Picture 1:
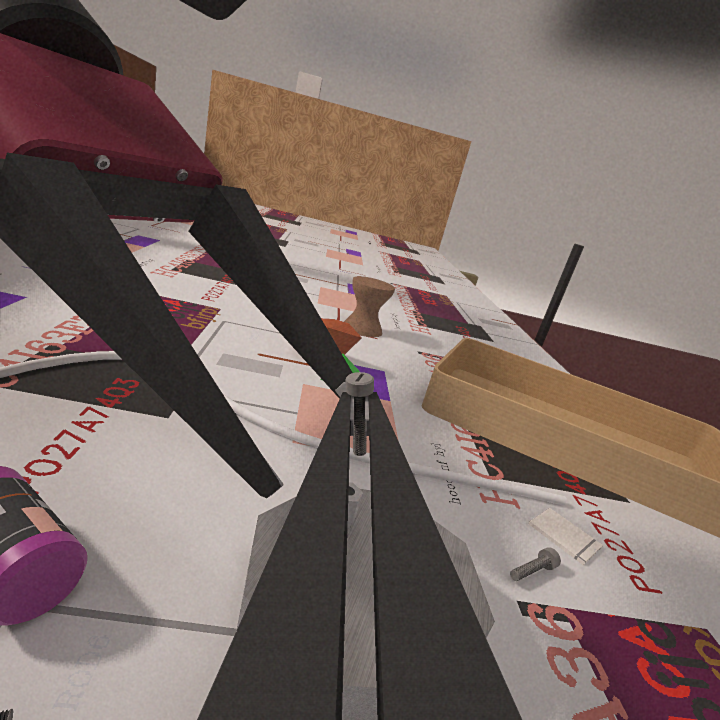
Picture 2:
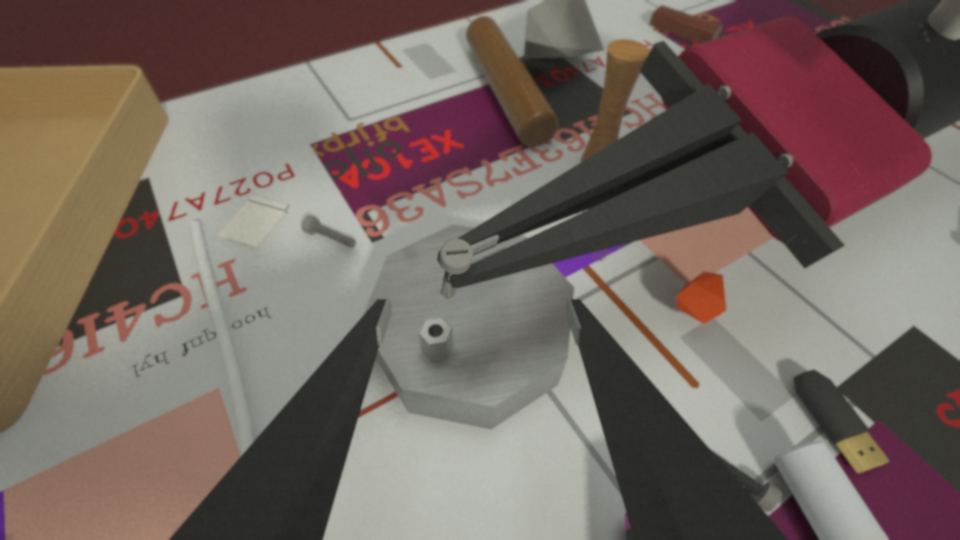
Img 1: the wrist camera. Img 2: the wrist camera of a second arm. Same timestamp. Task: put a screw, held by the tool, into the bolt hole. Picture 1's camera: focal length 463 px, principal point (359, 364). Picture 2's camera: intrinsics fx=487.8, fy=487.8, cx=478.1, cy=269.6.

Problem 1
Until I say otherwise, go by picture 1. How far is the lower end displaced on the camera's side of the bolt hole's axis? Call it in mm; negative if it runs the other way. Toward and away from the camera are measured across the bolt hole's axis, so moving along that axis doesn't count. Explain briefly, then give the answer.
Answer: Picture 1: lower end at (359, 452), bolt hole at (347, 490)
Picture 2: lower end at (447, 292), bolt hole at (435, 330)
Let g be the gap along the axis, d the offset away from picture 1's camera, and s the offset to the right in picture 1
s ≈ 0.4 mm
In picture 1 it looks 14.0 mm out along the axis: 0.79 g + 0.61 d = 14.0
In picture 2 it looks 5.5 mm across the axis (right is positive): -0.98 d - 0.22 s = 5.5
Solving: g = 22.1 mm, d = -5.7 mm
Answer: 5.7
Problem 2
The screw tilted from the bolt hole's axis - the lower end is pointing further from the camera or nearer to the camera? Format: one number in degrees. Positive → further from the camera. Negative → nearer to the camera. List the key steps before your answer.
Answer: If it were straight, the screw would be seen about 57° from end-on
It's seen about 55° from end-on
Its top leans 57 - 55 = 2° nearer to the camera, so its lower end points further from the camera
Answer: 2
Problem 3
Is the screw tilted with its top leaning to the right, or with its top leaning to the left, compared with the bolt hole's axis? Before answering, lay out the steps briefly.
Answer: Lower end at (359, 452)
30 mm back along its center line: (359, 377)
If it were straight, that would be at (380, 379)
The difference has a component of 20.4 px to the left
At about 2.97 px/mm, that's 20.4 / 2.97 = 6.9 mm
Its top leans asin(6.9 / 30) = 13° that way, so its lower end points to the right
Answer: left
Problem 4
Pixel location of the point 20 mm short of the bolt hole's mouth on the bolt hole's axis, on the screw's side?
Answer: (359, 448)
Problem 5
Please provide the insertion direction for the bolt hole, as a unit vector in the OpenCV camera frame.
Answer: [-0.23, 0.89, 0.38]
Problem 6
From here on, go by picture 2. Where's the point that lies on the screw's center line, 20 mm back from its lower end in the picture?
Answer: (453, 267)
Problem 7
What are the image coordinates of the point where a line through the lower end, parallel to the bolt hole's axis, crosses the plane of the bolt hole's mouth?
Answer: (449, 325)
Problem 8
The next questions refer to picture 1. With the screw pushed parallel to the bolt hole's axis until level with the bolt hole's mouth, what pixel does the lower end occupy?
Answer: (346, 500)
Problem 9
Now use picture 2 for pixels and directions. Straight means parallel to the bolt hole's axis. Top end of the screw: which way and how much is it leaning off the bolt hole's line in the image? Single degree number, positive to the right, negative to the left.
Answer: 6°
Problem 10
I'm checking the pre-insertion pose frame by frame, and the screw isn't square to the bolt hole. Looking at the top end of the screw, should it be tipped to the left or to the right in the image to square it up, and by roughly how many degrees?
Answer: To the left, about 6°
